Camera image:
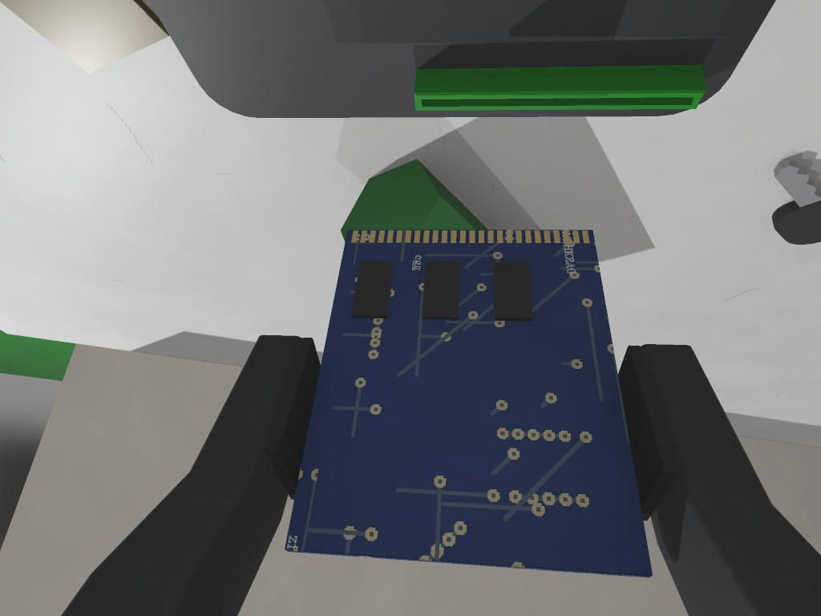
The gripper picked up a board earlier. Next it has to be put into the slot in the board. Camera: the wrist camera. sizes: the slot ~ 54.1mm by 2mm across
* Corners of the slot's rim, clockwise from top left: (423, 99), (693, 97), (689, 104), (423, 106)
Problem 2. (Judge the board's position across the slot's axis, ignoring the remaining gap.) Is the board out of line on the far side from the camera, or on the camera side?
On the far side from the camera, 15.1 mm.
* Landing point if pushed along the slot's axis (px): (470, 155)
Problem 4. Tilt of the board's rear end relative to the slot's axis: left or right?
Right
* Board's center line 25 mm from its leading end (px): (465, 327)
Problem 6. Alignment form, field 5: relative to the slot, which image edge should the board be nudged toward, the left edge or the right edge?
Right edge
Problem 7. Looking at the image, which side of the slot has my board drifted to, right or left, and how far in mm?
Left, 17.6 mm
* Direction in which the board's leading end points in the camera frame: [0.08, -0.83, 0.56]
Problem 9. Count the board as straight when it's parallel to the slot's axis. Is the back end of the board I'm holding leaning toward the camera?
Yes.
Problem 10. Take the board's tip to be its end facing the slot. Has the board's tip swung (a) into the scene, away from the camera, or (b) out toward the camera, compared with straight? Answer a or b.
a
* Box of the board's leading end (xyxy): [350, 229, 589, 234]
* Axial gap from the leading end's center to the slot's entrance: 21.2 mm
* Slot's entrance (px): (553, 102)
